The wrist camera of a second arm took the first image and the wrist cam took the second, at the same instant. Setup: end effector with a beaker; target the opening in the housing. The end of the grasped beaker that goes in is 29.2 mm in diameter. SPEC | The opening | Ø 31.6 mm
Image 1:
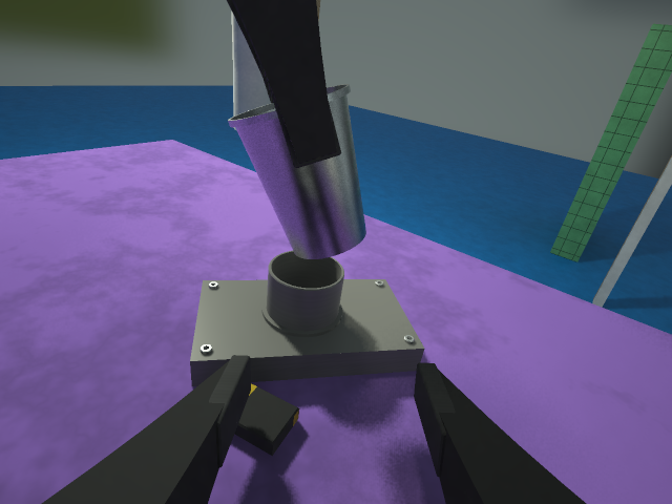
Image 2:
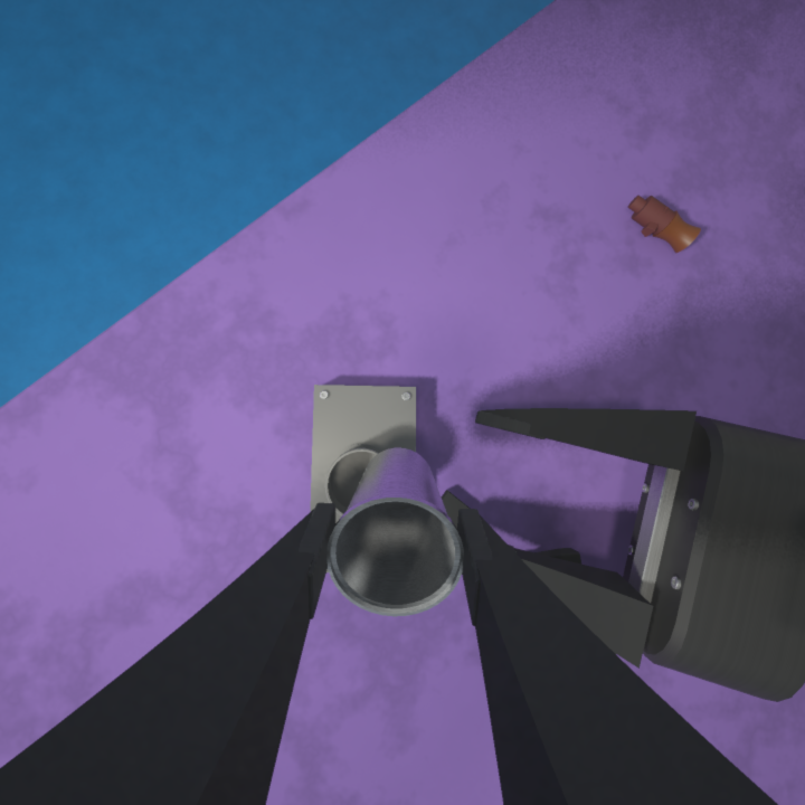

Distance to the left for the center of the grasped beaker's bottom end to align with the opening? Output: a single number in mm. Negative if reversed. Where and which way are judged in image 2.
15.5
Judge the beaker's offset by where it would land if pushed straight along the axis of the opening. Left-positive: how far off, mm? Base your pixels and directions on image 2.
-15.5 mm
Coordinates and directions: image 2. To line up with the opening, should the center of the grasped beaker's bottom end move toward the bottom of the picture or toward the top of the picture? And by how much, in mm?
Down, 4.5 mm
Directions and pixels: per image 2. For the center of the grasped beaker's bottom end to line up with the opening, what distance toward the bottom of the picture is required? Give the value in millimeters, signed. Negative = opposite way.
4.5
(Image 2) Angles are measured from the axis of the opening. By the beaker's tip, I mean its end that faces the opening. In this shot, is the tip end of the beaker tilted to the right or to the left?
It's tilted to the right.
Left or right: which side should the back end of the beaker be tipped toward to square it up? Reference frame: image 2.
Right
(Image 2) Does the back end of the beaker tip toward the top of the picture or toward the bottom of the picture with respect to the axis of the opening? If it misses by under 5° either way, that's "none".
Down
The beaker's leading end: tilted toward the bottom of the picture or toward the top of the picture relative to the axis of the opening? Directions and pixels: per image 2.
Up
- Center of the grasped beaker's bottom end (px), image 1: (329, 239)
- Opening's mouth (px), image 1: (307, 268)
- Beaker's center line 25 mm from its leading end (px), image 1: (311, 179)
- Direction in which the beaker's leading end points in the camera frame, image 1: [0.25, 0.86, 0.44]
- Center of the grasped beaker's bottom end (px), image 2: (398, 479)
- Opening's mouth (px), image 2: (361, 484)
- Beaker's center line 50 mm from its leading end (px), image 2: (395, 555)
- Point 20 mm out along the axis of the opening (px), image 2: (361, 490)
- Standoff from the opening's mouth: 22.4 mm
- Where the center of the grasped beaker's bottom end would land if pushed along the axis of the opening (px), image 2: (393, 474)
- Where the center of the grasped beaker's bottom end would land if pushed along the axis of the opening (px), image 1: (323, 287)
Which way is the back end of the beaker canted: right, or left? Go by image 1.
It's canted left.
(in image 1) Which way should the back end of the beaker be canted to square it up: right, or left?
It should be canted right.
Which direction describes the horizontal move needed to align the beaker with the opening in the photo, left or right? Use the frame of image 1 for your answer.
Left
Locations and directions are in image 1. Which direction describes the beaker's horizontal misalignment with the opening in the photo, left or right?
Right
